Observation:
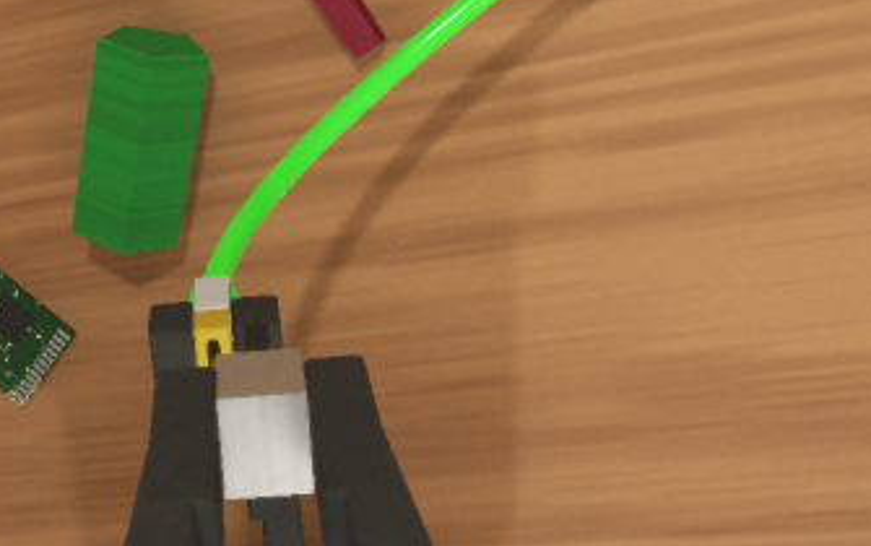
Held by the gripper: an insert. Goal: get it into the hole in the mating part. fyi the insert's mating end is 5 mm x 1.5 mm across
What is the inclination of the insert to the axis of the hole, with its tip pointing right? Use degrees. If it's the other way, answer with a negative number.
0
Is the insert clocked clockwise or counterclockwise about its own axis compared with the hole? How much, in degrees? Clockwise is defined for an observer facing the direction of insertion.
0 degrees
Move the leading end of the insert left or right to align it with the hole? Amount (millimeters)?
left, 5.7 mm
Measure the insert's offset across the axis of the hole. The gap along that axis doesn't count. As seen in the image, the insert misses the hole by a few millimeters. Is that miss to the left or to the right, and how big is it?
To the right, 5.7 mm
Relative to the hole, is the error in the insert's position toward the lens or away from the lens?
Toward the lens
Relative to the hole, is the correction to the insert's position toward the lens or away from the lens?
Away from the lens
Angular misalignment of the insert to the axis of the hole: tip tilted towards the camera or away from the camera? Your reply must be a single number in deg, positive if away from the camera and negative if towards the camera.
1
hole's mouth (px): (214, 357)
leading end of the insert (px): (256, 334)
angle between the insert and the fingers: 0 degrees
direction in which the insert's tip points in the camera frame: [0.04, -0.34, 0.94]
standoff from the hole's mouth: 12.0 mm
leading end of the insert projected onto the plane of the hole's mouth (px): (254, 304)
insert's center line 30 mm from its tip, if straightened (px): (264, 426)
